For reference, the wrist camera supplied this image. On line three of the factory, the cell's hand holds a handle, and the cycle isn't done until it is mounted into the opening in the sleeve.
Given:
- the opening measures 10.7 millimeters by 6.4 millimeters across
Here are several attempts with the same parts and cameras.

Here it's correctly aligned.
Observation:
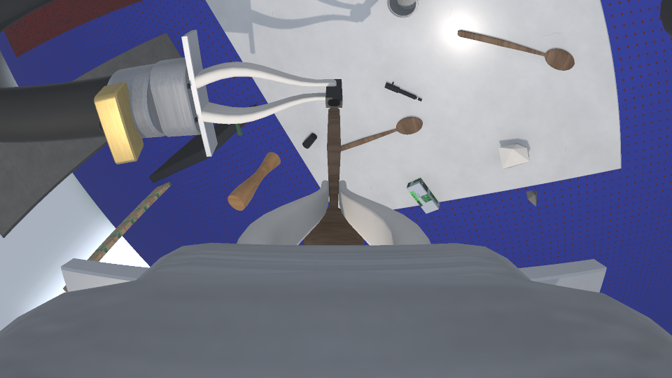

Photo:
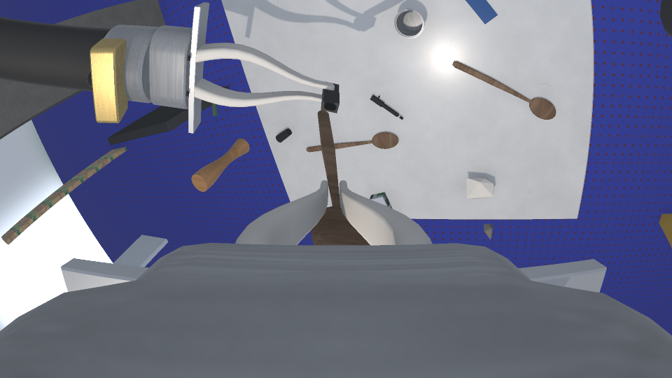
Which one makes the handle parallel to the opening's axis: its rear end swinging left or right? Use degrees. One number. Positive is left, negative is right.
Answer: 5.0
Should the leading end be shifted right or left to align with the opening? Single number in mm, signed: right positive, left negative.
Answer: 5.7
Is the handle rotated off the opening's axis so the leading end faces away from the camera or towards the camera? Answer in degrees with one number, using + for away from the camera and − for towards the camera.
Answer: 2.0
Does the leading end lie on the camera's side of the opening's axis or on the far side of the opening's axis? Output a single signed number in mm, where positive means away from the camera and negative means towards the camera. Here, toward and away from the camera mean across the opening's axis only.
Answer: -1.2
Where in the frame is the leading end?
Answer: (322,111)

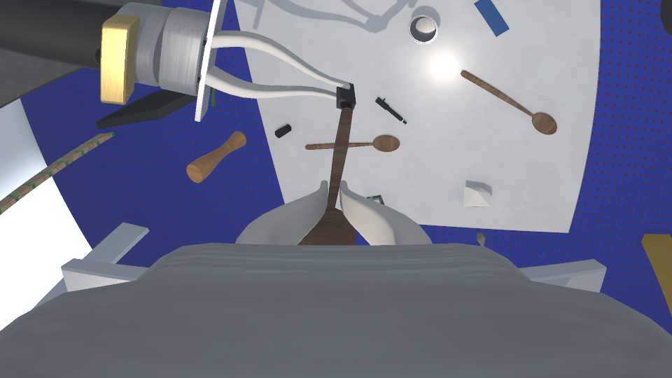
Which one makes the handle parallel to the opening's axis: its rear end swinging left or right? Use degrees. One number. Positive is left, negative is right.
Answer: -6.0
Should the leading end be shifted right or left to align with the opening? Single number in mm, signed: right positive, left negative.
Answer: -0.7
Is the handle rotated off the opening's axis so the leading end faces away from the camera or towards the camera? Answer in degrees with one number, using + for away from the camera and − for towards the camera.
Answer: 0.7
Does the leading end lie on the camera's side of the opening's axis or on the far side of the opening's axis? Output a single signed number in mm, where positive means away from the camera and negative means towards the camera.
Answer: -1.5
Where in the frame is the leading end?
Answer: (347,109)

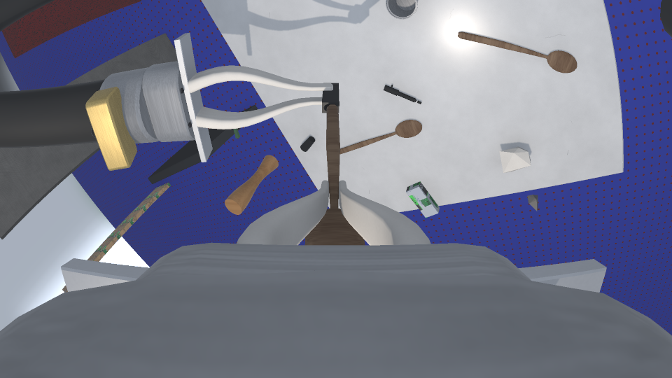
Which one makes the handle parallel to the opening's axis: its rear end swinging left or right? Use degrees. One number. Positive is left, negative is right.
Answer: 0.8
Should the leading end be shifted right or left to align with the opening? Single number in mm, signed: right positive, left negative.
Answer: -1.5
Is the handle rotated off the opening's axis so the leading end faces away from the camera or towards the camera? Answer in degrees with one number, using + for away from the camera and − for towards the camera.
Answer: -1.2
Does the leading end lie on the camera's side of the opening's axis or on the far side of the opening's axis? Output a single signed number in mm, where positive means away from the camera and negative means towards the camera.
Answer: -2.1
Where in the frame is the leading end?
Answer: (332,106)

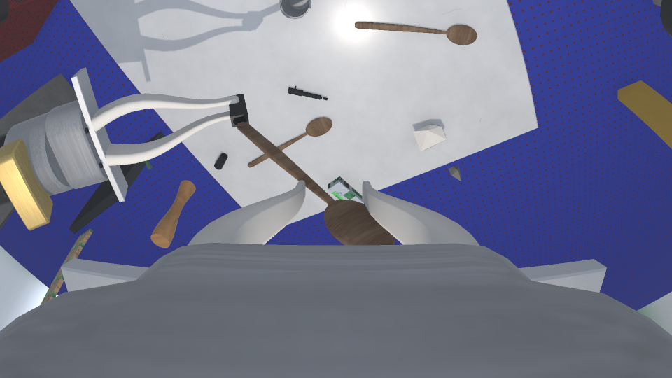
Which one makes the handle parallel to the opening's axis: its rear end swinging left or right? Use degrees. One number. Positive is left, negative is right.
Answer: 19.5
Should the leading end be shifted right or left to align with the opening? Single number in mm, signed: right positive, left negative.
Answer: 0.0
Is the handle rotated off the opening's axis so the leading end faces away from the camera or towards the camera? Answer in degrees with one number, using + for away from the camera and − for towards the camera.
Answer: 0.4
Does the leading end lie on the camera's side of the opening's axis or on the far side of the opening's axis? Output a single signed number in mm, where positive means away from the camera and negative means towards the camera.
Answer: 1.6
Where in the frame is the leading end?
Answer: (240,124)

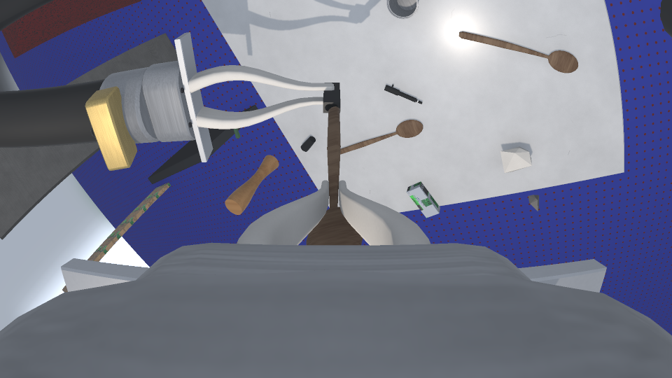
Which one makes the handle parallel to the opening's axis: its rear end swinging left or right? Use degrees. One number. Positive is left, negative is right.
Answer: 0.0
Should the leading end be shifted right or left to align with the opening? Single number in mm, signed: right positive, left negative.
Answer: -1.8
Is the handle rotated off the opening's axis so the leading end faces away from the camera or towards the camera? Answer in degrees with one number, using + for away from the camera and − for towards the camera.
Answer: 0.0
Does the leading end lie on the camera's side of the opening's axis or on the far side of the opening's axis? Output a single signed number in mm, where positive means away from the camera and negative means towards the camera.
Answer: 0.5
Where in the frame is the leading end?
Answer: (334,108)

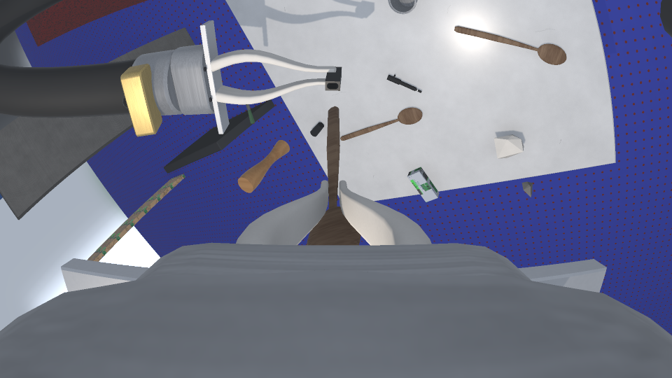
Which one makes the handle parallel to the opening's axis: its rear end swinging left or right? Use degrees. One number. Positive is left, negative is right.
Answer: 3.1
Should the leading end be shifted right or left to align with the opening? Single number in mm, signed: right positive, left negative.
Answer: -3.5
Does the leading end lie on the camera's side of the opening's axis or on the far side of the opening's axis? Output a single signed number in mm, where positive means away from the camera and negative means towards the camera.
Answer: -1.1
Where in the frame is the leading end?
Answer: (333,108)

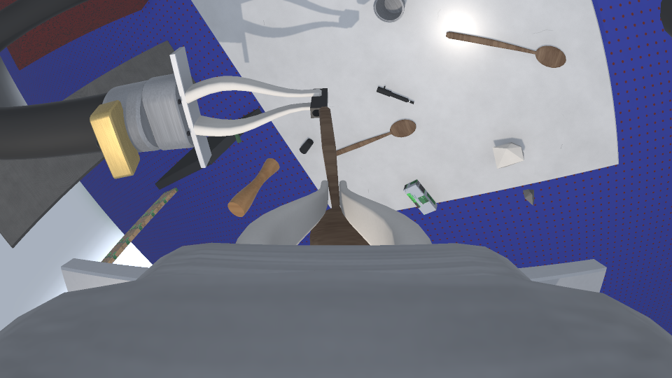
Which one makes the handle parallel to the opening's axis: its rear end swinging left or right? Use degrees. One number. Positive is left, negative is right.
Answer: 4.4
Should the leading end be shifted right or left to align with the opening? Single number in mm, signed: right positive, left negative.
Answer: -4.3
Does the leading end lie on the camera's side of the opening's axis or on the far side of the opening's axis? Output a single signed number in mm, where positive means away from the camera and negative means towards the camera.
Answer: -10.7
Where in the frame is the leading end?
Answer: (324,108)
